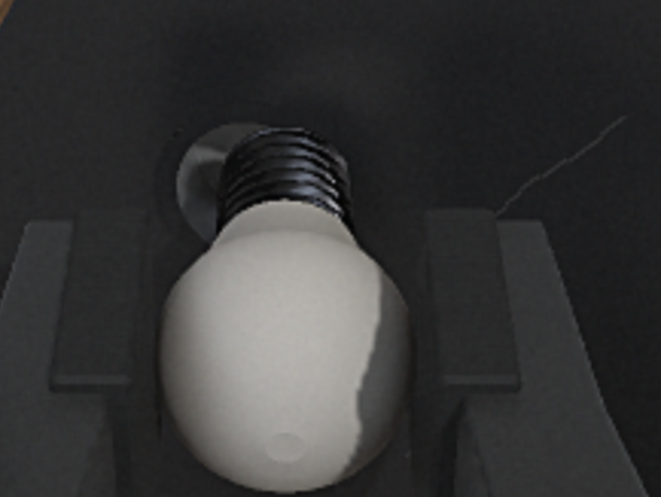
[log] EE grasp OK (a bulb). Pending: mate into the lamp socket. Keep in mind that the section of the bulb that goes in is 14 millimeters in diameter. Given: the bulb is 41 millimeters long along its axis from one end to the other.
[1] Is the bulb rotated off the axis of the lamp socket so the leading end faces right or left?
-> left

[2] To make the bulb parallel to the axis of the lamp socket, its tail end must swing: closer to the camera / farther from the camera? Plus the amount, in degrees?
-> 13° closer

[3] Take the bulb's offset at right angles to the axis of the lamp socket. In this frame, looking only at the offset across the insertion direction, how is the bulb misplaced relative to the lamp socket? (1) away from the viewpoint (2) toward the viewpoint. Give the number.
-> 2
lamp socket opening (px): [245, 190]
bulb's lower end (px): [285, 179]
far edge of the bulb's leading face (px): [265, 230]
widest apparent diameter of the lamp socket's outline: 139 px
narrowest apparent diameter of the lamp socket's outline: 130 px
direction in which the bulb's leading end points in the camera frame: [0.00, -0.61, 0.79]
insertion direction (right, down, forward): [0.10, -0.39, 0.92]
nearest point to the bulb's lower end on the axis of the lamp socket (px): [243, 196]
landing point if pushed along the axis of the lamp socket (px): [287, 173]
